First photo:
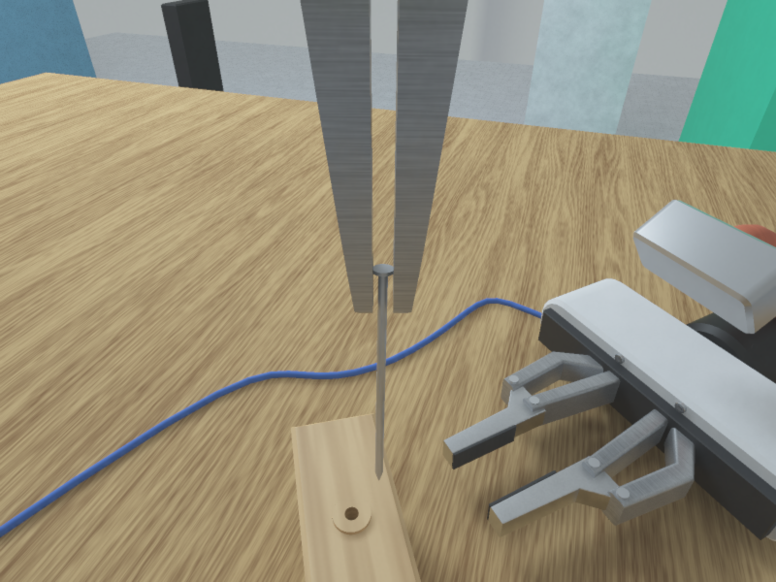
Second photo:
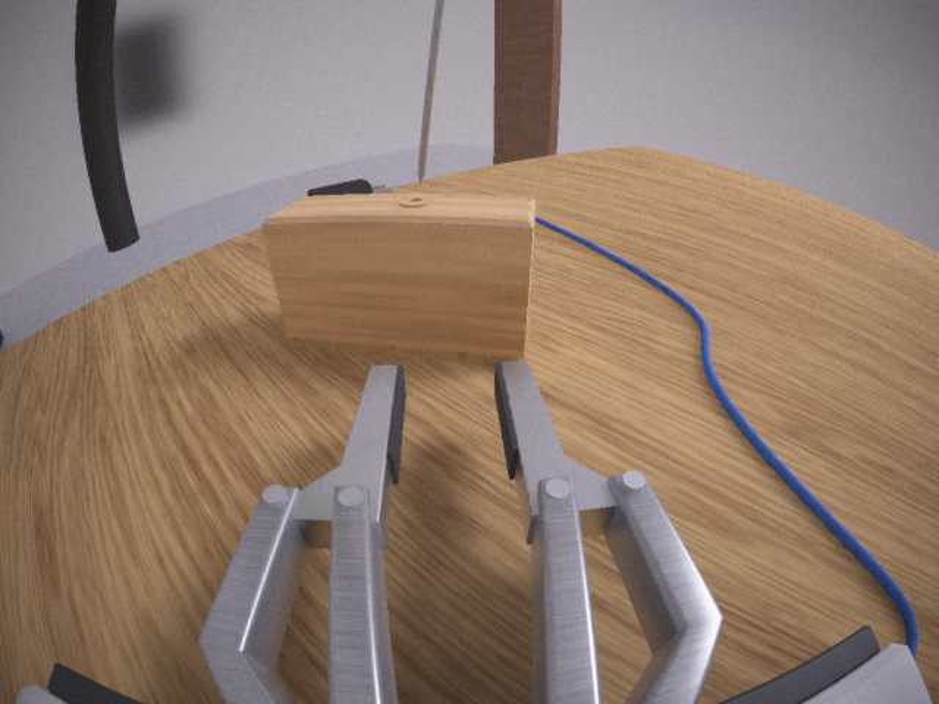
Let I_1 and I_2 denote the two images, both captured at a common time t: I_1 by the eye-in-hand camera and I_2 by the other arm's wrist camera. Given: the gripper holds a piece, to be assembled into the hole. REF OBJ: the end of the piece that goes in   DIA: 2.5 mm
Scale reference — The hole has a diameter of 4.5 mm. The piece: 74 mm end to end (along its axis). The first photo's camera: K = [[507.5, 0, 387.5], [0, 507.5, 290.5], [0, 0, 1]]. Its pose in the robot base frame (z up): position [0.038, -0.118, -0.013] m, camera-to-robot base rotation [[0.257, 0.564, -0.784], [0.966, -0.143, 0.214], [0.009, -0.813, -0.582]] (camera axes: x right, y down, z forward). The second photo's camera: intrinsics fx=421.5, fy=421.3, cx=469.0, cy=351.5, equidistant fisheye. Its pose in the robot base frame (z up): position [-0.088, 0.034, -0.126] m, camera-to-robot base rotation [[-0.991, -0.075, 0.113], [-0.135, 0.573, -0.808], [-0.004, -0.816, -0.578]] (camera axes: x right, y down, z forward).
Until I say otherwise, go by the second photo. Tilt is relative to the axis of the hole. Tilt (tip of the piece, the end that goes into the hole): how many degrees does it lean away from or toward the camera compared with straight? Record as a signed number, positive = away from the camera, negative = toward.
5.0°
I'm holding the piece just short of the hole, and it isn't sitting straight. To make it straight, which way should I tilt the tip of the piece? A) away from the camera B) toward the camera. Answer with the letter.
B
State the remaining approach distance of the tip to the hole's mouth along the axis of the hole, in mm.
8 mm
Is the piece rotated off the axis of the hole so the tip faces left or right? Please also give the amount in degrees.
Left, 6.9°
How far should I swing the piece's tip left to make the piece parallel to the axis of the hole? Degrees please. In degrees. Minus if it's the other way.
-6.9
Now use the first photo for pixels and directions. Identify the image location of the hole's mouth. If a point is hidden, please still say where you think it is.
[351, 513]
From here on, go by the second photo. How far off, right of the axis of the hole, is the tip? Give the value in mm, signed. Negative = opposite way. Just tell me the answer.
2
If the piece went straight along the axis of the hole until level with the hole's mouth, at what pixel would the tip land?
[421, 207]
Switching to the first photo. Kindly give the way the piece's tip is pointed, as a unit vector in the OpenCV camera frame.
[-0.02, 0.89, 0.46]
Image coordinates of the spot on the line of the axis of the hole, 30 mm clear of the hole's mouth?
[348, 453]
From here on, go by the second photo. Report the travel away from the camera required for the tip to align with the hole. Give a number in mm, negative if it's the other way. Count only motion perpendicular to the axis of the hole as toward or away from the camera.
11
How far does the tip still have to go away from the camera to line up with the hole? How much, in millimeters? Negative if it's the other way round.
11
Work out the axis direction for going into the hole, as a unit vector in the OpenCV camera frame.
[0.00, 0.82, 0.58]
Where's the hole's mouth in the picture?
[415, 199]
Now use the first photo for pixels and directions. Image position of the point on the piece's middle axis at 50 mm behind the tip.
[381, 348]
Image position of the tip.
[378, 480]
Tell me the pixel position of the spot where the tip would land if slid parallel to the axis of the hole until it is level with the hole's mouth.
[378, 494]
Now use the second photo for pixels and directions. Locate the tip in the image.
[420, 185]
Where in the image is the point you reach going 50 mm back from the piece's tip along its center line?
[436, 28]
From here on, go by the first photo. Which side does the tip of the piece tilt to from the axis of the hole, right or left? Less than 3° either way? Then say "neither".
neither
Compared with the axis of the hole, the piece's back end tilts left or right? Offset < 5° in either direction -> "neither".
neither
